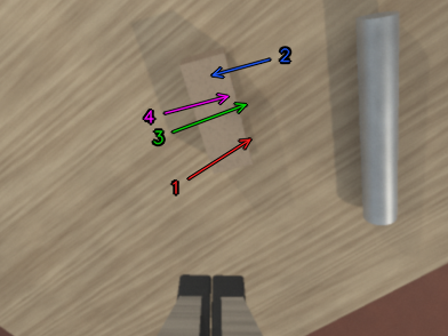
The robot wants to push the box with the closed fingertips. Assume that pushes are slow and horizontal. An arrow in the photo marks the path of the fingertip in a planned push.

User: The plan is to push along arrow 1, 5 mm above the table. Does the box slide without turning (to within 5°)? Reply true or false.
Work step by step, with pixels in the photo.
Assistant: The push goes from [188, 178] to [249, 139].
In the photo, it goes mostly right.
The center of mass is at [218, 111].
The push's line passes below the center of mass.
Pushing right, below the center of mass, turns it counterclockwise.
Answer: false
